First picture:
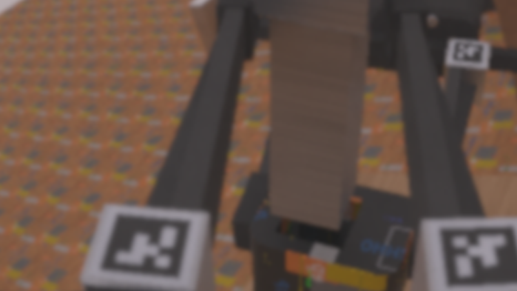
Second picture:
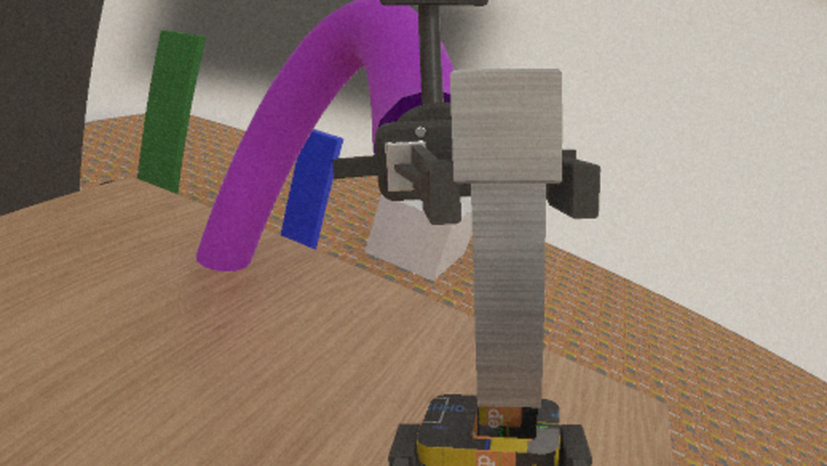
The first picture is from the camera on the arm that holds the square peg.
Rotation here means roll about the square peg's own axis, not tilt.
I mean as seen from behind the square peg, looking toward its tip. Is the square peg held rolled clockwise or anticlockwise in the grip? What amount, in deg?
15.8° clockwise
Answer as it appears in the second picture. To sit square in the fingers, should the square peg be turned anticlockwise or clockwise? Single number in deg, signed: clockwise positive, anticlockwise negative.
-15.8
